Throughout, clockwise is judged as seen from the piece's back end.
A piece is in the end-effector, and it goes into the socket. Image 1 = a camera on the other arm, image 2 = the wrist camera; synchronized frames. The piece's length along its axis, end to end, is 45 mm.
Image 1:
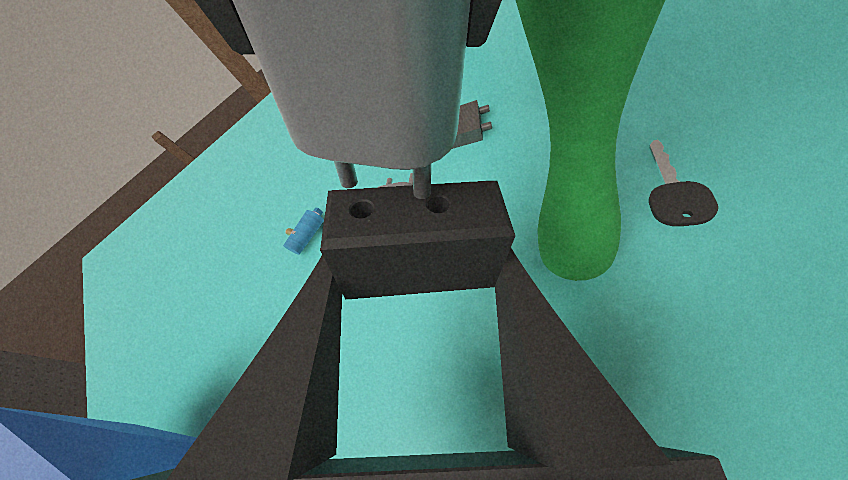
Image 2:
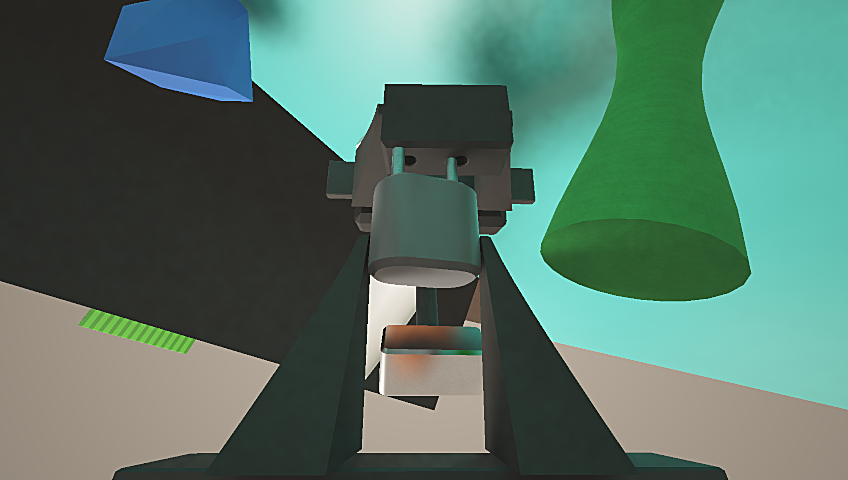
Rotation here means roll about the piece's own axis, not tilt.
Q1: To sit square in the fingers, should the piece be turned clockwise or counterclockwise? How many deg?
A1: Counterclockwise, 16°
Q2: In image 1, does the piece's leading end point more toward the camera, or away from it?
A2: Away
